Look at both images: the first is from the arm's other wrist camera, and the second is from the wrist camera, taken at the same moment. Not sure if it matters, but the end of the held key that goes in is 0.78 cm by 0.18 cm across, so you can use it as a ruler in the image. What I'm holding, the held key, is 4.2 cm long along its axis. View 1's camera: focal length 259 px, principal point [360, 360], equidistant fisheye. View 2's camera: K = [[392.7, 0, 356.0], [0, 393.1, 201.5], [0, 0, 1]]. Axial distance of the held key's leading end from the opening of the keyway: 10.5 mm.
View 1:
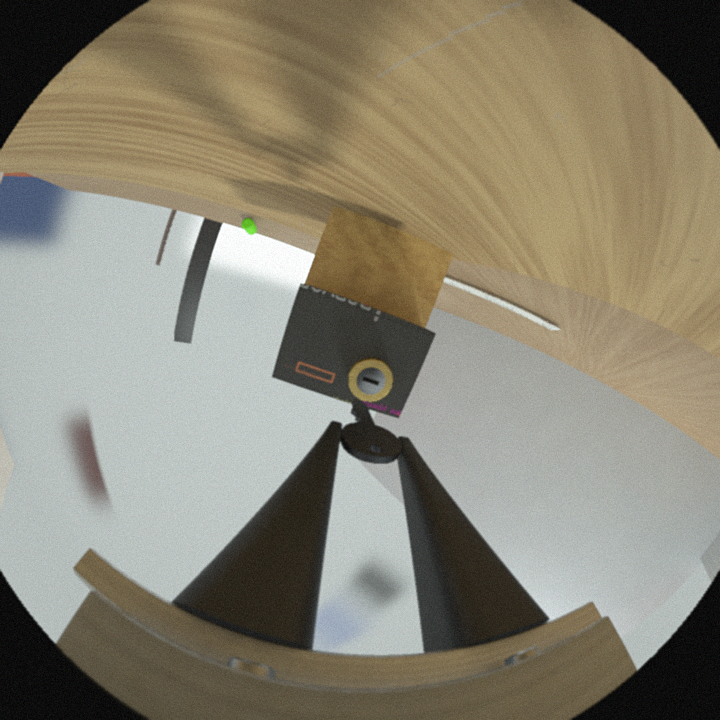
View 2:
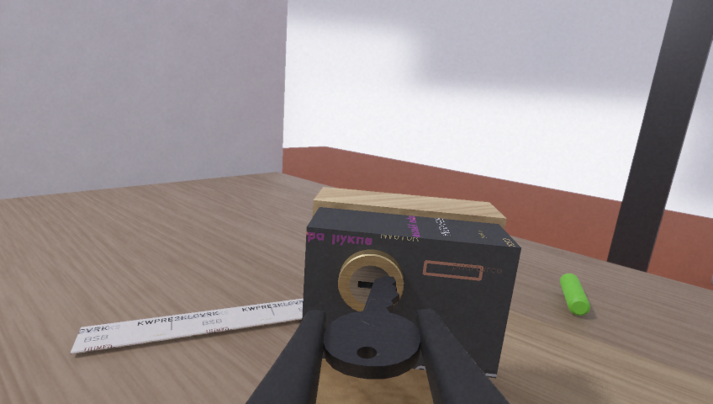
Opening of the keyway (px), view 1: [370, 381]
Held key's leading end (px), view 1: [355, 400]
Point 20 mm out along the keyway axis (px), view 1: [375, 397]
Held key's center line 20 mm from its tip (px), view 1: [364, 424]
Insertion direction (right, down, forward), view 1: [-0.05, -0.26, 0.96]
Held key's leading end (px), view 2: [389, 279]
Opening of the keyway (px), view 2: [370, 285]
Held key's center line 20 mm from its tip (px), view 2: [379, 314]
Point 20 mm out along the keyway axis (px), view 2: [368, 318]
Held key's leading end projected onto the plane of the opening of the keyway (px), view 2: [389, 264]
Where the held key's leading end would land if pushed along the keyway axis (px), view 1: [355, 392]
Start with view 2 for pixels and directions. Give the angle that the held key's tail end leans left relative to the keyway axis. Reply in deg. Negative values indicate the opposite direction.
7
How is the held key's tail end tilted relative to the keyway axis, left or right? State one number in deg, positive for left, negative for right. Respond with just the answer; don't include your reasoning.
7
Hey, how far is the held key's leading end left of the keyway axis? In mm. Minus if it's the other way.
-6
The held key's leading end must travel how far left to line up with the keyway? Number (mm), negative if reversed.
6
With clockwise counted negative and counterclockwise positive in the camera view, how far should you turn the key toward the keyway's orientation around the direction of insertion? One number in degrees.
-6°
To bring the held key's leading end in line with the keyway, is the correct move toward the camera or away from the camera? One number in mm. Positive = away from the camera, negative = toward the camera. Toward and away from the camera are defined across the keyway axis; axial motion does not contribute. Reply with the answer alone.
7
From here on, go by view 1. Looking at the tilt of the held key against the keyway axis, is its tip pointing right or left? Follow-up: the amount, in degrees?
Left, 7 deg
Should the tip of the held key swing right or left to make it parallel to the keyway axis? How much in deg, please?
Right, 7 deg
